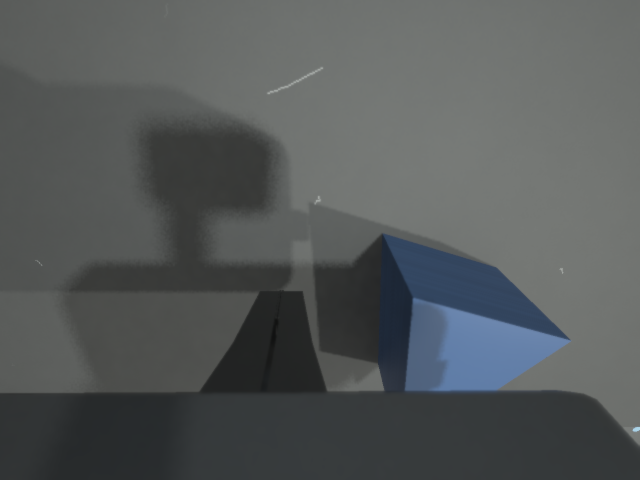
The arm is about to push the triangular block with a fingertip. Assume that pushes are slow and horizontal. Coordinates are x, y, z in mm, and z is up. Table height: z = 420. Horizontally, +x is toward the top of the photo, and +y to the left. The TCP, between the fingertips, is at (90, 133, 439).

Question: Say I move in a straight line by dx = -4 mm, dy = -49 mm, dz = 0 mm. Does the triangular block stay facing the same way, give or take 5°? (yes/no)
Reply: no

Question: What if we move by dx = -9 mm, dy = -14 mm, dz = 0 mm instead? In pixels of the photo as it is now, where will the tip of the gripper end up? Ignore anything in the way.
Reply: (322, 322)

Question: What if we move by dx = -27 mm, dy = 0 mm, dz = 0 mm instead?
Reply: (285, 360)

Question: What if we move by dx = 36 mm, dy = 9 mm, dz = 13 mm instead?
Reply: (232, 218)

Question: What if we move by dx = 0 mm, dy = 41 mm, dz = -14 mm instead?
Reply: (176, 281)

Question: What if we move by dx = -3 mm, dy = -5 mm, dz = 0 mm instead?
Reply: (298, 309)
